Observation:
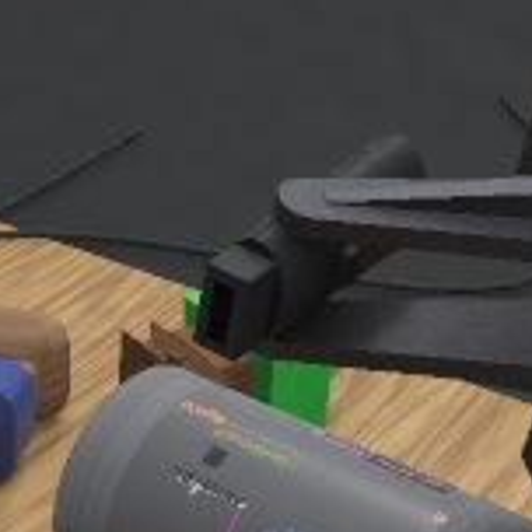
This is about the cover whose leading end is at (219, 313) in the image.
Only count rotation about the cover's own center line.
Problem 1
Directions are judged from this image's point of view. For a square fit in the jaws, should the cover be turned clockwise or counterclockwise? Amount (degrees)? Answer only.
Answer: 4.4 degrees clockwise
